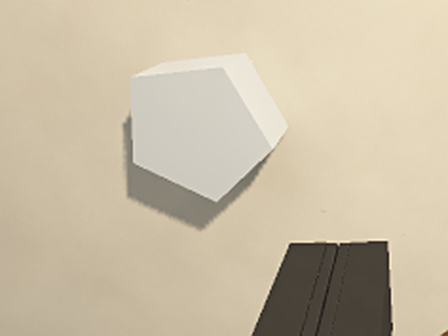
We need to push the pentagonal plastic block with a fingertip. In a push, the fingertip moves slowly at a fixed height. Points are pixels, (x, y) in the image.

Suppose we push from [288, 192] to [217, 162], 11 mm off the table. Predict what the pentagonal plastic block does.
It slides, and turns clockwise by about 30° (seen from above).
